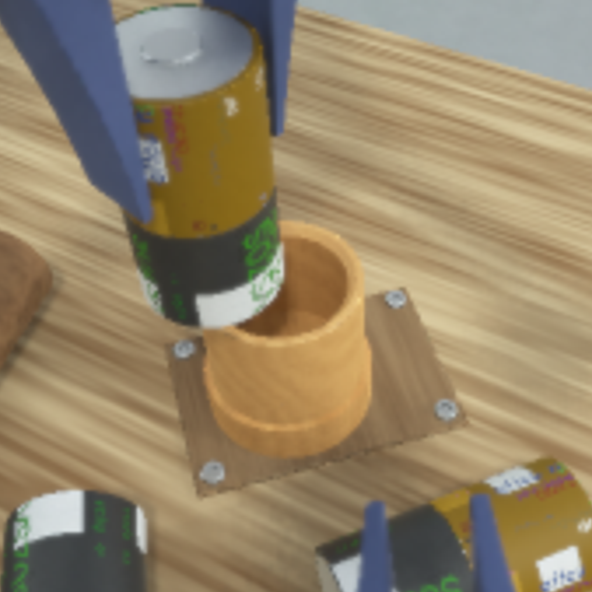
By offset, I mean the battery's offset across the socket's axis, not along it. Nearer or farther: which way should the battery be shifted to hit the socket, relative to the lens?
Farther
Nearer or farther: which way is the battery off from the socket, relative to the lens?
Nearer
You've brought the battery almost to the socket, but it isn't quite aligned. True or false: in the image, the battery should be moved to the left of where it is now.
False
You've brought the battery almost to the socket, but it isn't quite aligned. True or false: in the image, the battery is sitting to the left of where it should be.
True
